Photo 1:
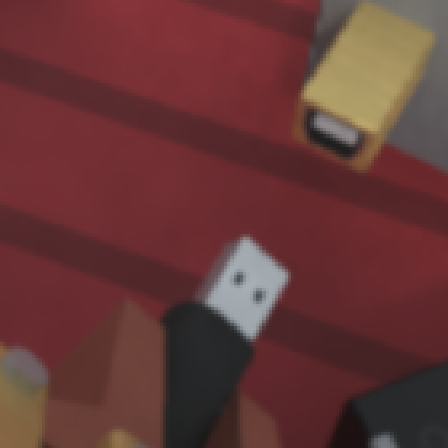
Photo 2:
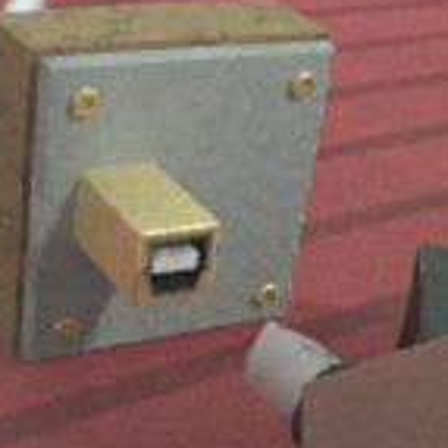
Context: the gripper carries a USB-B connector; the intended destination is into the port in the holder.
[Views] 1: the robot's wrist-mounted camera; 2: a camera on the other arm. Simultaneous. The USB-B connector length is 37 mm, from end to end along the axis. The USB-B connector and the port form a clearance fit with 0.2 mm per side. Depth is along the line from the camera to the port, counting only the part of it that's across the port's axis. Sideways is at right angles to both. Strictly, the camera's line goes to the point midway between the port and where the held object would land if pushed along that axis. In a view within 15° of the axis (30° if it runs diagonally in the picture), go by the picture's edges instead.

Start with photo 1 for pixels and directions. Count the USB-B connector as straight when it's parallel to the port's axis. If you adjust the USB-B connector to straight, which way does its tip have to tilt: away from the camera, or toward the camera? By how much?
Toward the camera, 5 degrees
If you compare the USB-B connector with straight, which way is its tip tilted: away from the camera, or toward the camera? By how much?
Away from the camera, 5 degrees
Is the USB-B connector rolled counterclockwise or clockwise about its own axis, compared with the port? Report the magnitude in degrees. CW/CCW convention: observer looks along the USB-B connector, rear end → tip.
Clockwise, 29°
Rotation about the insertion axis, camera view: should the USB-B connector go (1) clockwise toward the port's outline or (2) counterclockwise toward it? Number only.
2
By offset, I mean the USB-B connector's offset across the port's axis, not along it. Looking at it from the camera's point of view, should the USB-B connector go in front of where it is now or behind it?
behind
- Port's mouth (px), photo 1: (332, 135)
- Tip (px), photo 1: (252, 261)
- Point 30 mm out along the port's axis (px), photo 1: (229, 301)
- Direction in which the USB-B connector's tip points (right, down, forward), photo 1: [0.48, -0.73, 0.49]
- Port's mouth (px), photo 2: (177, 265)
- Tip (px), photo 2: (273, 356)
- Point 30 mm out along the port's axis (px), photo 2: (301, 394)
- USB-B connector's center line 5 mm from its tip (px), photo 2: (298, 377)
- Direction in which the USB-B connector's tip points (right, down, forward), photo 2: [-0.43, -0.45, 0.78]
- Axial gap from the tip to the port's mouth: 24 mm
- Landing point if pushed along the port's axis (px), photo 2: (178, 259)
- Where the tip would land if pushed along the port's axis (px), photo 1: (333, 131)
